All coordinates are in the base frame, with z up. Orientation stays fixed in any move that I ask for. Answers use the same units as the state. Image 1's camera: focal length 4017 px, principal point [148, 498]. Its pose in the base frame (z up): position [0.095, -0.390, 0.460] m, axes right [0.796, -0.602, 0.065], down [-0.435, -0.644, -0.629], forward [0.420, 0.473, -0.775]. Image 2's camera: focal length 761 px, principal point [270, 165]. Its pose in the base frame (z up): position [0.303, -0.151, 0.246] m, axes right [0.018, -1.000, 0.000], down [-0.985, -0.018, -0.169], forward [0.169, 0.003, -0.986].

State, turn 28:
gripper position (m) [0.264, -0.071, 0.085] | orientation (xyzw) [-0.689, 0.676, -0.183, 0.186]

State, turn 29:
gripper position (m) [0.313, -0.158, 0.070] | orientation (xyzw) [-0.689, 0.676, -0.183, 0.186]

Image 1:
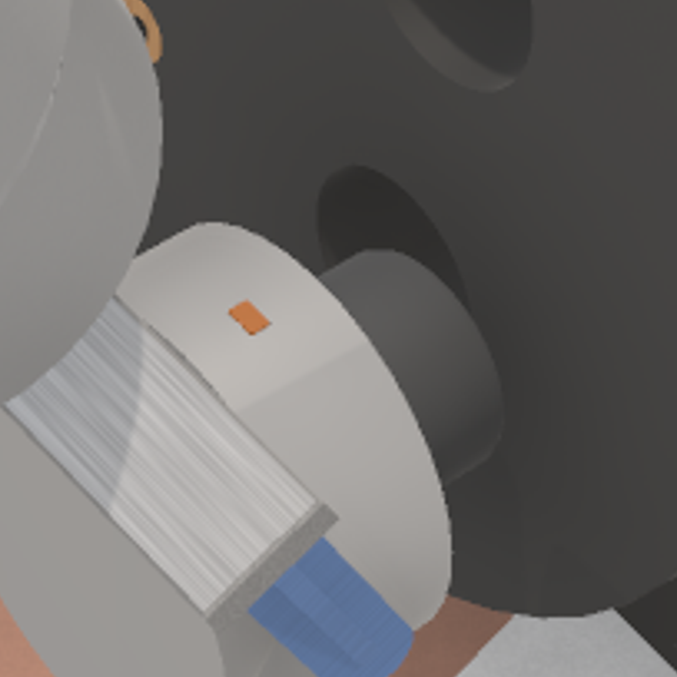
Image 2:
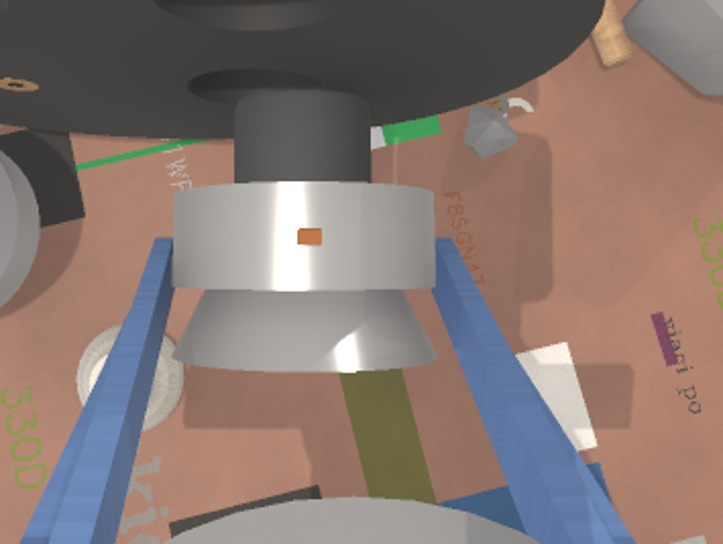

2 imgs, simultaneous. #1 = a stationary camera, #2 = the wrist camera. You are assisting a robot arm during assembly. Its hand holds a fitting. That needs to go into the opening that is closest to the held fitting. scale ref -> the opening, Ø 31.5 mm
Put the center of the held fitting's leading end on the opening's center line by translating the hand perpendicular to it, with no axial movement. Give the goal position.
[0.313, -0.147, 0.073]

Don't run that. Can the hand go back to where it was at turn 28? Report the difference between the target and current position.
[-0.049, 0.087, 0.015]
